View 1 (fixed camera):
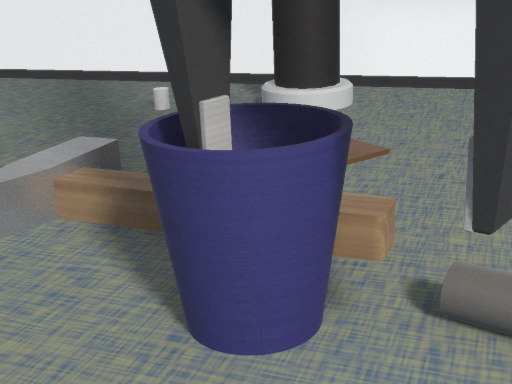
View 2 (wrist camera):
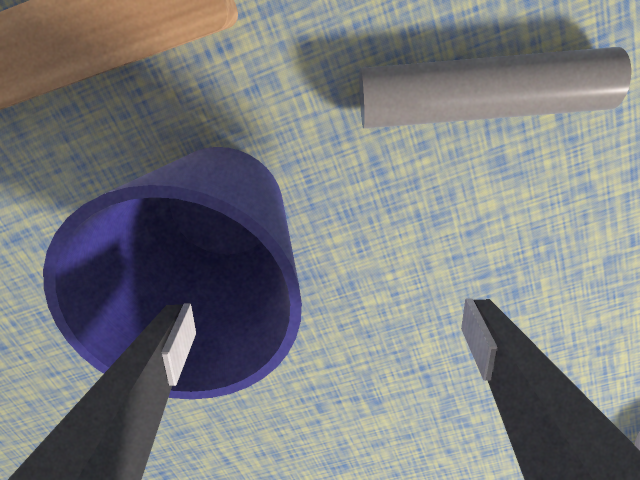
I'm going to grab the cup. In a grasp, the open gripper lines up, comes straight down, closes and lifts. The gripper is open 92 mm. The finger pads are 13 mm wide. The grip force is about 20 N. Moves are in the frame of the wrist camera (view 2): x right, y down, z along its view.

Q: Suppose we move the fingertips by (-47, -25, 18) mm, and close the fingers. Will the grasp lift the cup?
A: Yes

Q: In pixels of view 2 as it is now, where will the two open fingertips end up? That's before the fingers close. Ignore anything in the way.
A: (84, 245) and (324, 241)

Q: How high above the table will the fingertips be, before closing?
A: 39 mm

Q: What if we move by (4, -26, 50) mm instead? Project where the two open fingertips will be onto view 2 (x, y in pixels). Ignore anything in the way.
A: (233, 240) and (437, 236)

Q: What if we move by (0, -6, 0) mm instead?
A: (193, 299) and (462, 294)

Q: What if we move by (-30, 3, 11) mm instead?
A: (121, 319) and (371, 315)

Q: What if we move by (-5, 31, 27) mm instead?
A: (201, 383) and (430, 380)

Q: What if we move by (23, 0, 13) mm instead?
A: (263, 312) and (513, 307)

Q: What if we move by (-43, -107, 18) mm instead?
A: (93, 31) and (334, 25)

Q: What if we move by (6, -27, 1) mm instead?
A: (212, 238) and (479, 233)

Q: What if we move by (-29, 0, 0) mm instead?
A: (110, 318) and (378, 313)
